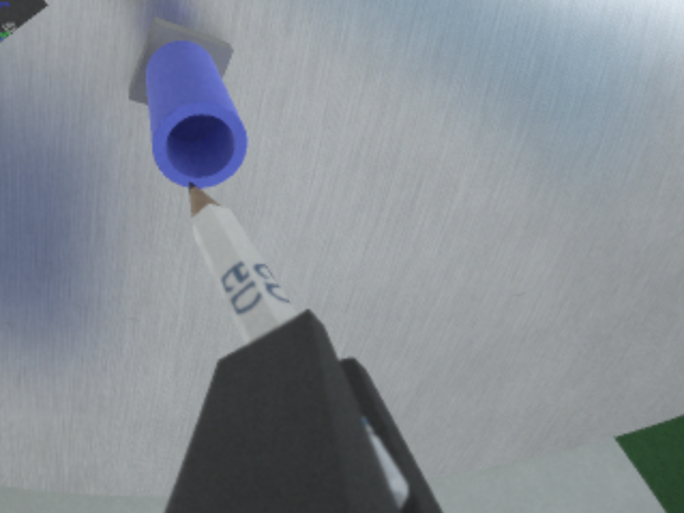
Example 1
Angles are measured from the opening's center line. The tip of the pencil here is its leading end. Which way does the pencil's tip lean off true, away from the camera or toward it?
Away
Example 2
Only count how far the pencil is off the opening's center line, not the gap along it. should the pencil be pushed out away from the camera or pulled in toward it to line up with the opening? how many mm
pulled in toward the camera, 5.9 mm
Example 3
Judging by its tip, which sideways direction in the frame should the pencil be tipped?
Right
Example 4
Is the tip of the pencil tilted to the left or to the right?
The tip is tilted to the left.
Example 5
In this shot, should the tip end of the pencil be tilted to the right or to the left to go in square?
It should be tilted to the right.
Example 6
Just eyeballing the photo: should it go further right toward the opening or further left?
It should go further right.
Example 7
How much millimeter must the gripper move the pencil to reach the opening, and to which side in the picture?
4.7 mm to the right
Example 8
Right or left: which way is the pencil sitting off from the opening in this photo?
left
